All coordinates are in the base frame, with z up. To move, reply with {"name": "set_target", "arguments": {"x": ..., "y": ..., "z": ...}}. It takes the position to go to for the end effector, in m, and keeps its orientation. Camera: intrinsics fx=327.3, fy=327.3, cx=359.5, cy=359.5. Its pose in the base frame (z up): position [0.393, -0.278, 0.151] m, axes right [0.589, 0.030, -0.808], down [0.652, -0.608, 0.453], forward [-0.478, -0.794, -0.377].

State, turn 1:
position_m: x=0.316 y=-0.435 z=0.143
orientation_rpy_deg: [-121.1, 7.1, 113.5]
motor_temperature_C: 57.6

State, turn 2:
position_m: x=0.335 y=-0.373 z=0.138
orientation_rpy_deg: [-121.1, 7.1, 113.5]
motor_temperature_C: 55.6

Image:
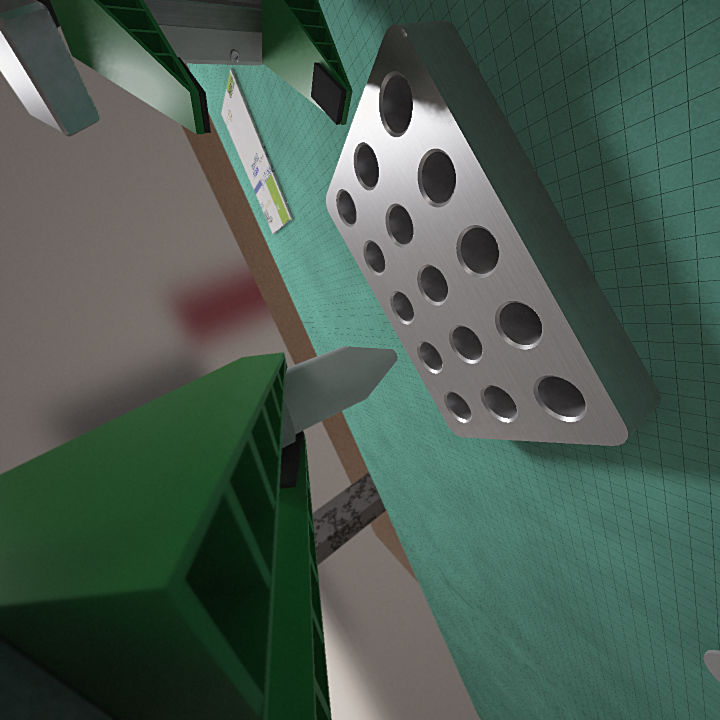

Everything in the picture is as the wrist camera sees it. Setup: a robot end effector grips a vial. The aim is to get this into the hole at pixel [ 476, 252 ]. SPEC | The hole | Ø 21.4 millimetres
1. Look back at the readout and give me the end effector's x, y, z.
x=0.335 y=-0.373 z=0.138
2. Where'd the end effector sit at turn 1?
x=0.316 y=-0.435 z=0.143
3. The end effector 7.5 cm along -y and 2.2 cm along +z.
{"name": "set_target", "arguments": {"x": 0.335, "y": -0.448, "z": 0.160}}
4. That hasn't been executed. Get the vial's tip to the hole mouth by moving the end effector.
{"name": "set_target", "arguments": {"x": 0.317, "y": -0.362, "z": 0.075}}
